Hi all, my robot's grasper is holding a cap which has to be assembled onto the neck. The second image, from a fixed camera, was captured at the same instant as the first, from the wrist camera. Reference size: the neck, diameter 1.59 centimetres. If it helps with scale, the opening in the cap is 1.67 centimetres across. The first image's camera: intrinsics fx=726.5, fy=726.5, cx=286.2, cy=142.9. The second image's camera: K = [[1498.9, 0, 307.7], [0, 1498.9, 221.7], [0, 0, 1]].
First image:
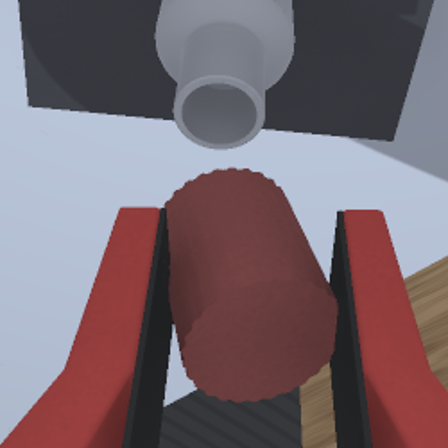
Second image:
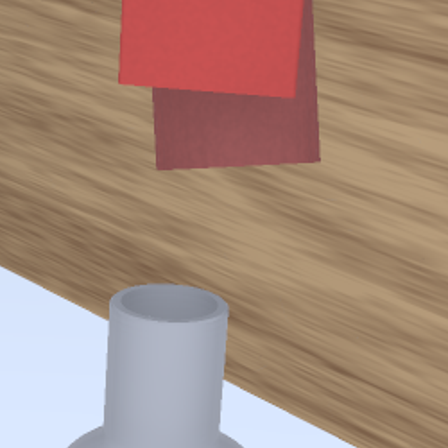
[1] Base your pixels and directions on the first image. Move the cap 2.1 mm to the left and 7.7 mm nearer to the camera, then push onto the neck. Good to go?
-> No. Swing the cap's back end 13° to the left and 8° further from the camera, pivoting on its leading end. Then make that move, and push it straight on.
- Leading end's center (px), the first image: (224, 225)
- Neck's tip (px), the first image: (219, 114)
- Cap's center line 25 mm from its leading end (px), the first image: (263, 338)
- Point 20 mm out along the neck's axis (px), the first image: (213, 192)
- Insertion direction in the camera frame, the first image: [-0.03, -0.62, 0.79]
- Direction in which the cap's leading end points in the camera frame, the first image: [-0.27, -0.50, 0.82]
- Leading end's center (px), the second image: (238, 166)
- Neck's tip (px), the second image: (169, 302)
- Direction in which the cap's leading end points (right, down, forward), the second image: [0.05, 1.00, 0.04]
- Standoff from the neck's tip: 19.0 mm
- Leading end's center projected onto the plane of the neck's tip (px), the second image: (228, 302)
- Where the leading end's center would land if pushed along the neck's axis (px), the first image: (229, 150)
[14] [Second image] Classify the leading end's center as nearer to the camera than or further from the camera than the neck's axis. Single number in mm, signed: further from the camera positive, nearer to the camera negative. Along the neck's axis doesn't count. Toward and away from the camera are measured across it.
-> +1.5
